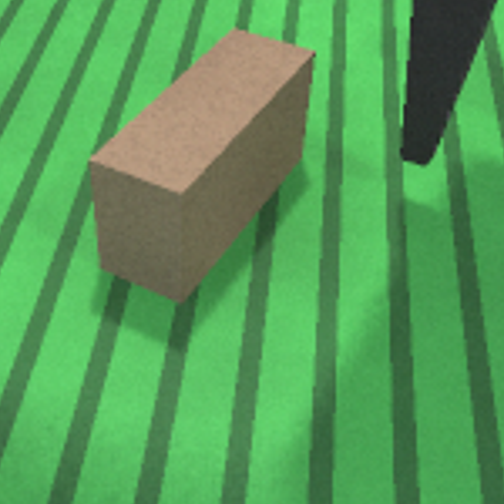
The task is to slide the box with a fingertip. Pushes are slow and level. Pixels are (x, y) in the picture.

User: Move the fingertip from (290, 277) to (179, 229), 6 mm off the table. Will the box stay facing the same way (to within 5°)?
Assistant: No
